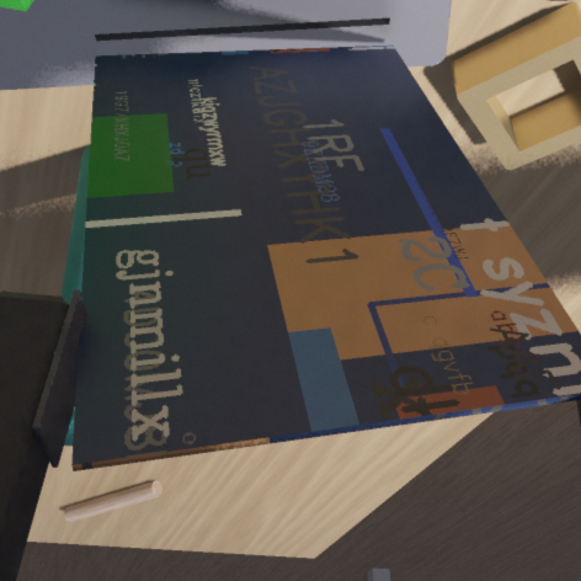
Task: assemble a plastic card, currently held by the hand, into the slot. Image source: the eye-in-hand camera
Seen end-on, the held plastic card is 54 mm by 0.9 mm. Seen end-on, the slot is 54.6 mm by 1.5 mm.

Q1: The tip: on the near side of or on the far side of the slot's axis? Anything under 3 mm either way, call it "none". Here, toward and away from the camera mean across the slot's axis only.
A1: none
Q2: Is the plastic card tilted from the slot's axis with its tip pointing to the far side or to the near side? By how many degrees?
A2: far side, 15°
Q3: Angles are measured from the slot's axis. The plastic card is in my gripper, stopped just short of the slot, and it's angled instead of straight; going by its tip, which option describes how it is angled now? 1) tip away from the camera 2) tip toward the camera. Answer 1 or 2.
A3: 1
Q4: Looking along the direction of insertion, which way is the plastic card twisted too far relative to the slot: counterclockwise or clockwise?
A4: clockwise
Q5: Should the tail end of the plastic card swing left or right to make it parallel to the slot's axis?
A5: left
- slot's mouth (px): x=243, y=29
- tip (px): x=249, y=52
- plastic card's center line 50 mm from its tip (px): x=298, y=212
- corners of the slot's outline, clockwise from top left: x=98, y=34, x=385, y=17, x=385, y=24, x=100, y=40
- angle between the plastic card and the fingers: 20°
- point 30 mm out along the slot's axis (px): x=239, y=145
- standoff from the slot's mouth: 0.6 cm
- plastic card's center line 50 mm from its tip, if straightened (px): x=245, y=279
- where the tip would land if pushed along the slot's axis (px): x=250, y=32
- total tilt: 17°
